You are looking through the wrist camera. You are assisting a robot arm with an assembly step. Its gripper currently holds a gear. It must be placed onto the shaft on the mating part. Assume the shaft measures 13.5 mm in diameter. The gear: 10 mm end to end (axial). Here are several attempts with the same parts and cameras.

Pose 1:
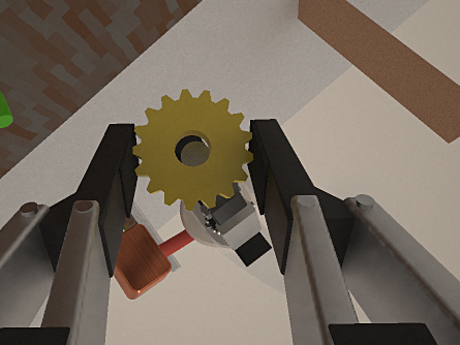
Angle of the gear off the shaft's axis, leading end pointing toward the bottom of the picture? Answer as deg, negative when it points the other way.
0
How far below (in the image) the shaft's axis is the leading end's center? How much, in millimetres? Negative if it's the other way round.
+0.1

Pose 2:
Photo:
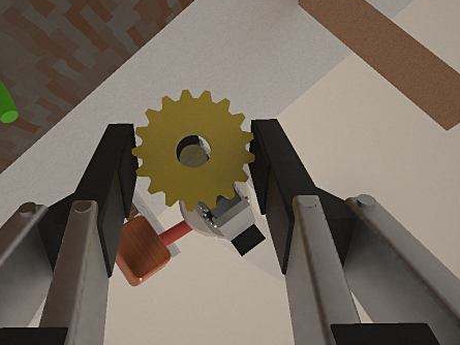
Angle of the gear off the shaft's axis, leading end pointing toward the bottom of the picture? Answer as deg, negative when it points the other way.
0
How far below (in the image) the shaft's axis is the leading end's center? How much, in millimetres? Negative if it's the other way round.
0.0

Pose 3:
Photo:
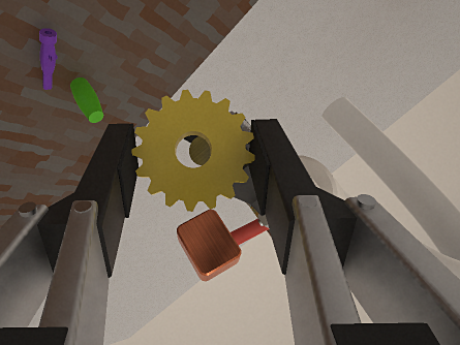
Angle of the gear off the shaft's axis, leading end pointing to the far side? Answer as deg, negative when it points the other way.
+20
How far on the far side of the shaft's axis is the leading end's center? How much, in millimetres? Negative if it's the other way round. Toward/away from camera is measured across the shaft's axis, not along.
-0.8

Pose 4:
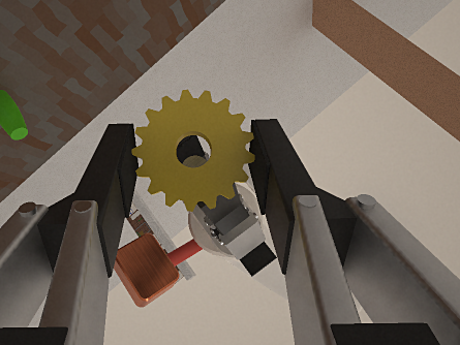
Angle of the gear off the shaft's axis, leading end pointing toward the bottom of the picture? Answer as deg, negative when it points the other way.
-3
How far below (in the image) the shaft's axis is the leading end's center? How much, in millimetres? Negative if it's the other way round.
-4.7

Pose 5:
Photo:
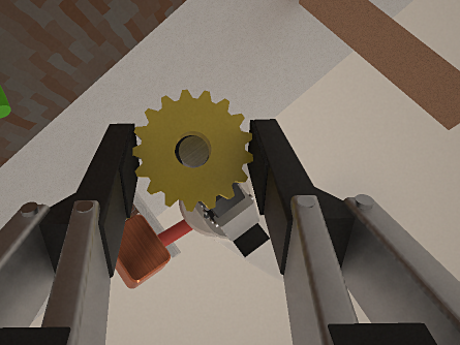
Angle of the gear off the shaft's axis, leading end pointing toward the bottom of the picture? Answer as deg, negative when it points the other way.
0
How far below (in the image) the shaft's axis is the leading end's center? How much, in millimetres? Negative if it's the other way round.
+1.9

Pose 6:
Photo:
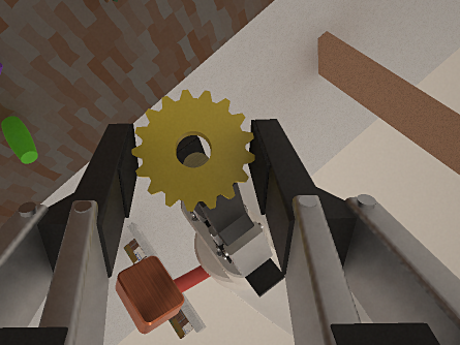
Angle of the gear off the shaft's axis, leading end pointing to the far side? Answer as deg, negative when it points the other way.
+12
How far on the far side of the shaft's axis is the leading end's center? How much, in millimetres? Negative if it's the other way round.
-0.1

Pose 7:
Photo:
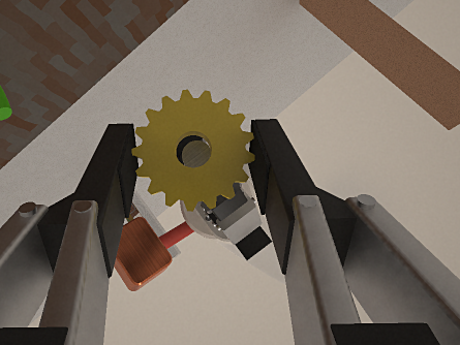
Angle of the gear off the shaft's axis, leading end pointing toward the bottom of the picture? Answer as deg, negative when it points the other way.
0
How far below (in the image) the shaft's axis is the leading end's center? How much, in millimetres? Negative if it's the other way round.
-0.2
